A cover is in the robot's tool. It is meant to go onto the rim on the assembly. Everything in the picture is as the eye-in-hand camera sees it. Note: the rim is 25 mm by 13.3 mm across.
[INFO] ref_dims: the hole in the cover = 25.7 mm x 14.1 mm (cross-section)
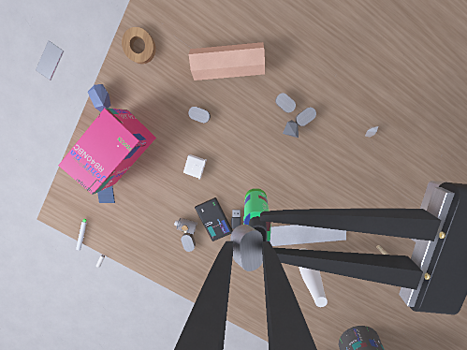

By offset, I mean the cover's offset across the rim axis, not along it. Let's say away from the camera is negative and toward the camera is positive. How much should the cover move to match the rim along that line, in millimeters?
-3.3 mm
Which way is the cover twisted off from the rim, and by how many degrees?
Counterclockwise, 6.3°
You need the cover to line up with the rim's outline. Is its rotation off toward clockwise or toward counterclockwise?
It's off toward counterclockwise.
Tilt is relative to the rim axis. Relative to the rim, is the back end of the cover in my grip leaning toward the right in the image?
Yes
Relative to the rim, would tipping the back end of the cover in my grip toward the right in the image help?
No
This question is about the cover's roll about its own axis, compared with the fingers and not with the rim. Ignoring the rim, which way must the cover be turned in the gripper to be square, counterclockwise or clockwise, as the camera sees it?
It must be turned clockwise in the gripper.
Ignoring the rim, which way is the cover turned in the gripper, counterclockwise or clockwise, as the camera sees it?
It's turned counterclockwise in the gripper.
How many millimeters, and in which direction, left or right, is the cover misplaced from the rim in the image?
10.5 mm, left
